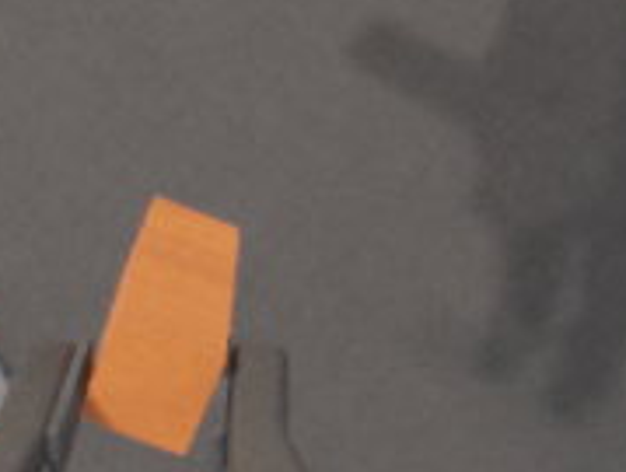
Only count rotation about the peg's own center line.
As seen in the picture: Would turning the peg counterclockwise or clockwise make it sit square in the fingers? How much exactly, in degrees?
counterclockwise, 23 degrees
